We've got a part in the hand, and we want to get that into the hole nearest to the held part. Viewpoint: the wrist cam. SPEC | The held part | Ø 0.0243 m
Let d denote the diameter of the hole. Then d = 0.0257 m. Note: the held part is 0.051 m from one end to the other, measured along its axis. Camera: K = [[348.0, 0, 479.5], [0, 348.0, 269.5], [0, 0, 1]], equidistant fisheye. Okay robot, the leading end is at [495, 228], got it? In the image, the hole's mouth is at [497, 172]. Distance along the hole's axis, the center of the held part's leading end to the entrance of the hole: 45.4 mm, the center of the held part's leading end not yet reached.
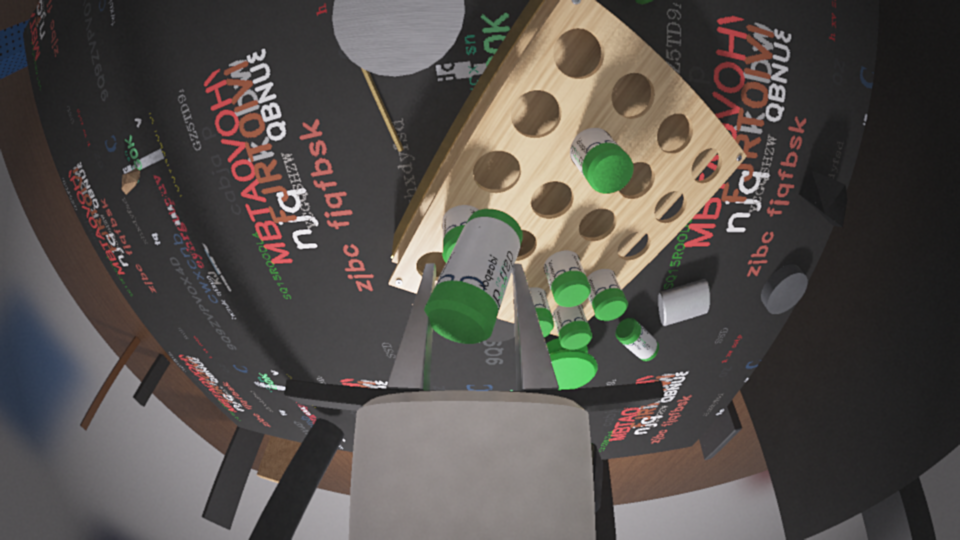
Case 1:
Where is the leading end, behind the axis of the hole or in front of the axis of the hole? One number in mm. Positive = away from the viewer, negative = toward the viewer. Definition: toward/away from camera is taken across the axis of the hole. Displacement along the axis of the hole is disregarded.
1.6
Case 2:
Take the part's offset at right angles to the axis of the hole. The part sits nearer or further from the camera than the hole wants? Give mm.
Further, 1.6 mm.
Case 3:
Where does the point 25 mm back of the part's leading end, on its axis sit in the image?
[478, 271]
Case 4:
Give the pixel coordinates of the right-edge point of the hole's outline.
[520, 167]
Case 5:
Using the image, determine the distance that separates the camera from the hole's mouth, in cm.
18.6 cm
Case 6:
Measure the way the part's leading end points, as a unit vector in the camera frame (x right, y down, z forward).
[0.29, -0.72, 0.63]
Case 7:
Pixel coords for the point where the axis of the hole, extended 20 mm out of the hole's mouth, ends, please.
[502, 191]
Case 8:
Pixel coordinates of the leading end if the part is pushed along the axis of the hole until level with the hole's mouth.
[485, 178]
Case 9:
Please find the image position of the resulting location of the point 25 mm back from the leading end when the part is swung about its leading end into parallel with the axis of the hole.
[503, 268]
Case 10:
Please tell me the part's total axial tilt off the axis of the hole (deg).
22
